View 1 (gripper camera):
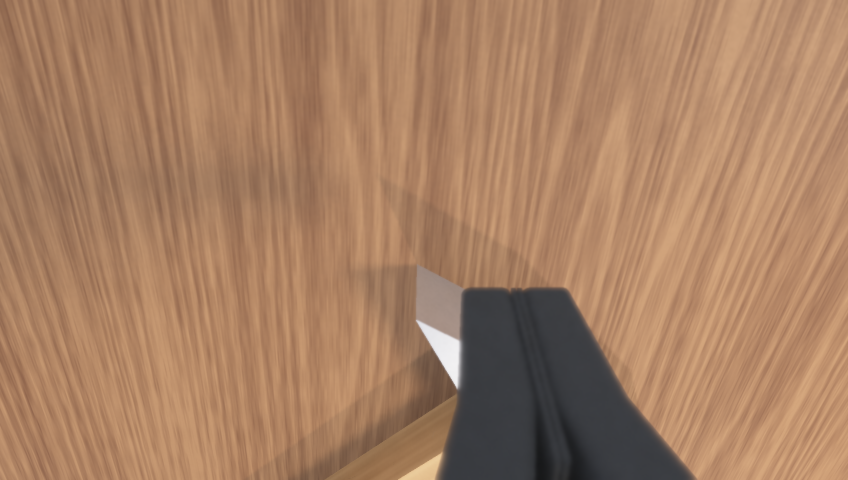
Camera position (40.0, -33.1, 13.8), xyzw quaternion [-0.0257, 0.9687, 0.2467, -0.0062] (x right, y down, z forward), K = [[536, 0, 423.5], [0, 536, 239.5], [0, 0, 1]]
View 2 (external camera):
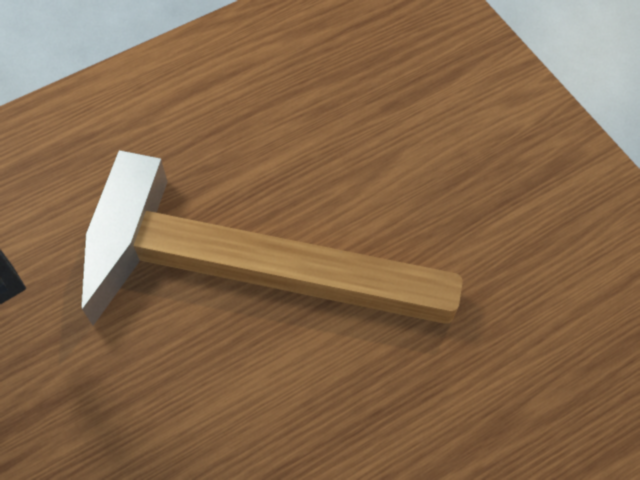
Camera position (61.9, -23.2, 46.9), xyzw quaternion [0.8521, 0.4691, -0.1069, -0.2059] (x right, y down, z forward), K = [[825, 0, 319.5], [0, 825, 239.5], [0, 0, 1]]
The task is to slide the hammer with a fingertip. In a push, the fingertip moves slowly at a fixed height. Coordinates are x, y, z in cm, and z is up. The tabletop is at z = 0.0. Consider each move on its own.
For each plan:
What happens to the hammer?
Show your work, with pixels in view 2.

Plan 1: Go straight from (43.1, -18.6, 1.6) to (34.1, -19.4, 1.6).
Center of mass: (141, 228)
Path: (207, 308) to (125, 202)
Looking along the push, its line passes 0.2 cm right of the center of mass.
The fingertip meets that side 50° from head-on, so it slides along it, and the force ends up right of the center of mass.
That turns it counterclockwise.
Answer: It slides, and turns counterclockwise by about 35° (seen from above).

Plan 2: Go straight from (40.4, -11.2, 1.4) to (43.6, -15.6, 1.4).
Center of mass: (141, 228)
Path: (290, 217) to (255, 291)
Looking along the push, its line passes 8.3 cm left of the center of mass.
Pushing on the left turns it clockwise.
Answer: It slides, and turns clockwise by about 25° (seen from above).

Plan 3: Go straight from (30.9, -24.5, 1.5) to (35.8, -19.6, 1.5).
Center of mass: (141, 228)
Path: (30, 202) to (136, 224)
Looking along the push, its line passes 0.1 cm left of the center of mass.
That leaves almost no lever to turn it.
Answer: It slides along with almost no turn.

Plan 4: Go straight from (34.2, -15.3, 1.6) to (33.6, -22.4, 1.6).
Center of mass: (141, 228)
Path: (184, 174) to (78, 218)
Looking along the push, its line passes 2.2 cm right of the center of mass.
Pushing on the right turns it counterclockwise.
Answer: It slides, and turns counterclockwise by about 55° (seen from above).

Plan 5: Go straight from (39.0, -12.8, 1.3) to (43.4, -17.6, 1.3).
Center of mass: (141, 228)
Path: (256, 213) to (224, 305)
Looking along the push, its line passes 6.6 cm left of the center of mass.
Pushing on the left turns it clockwise.
Answer: It slides, and turns clockwise by about 35° (seen from above).
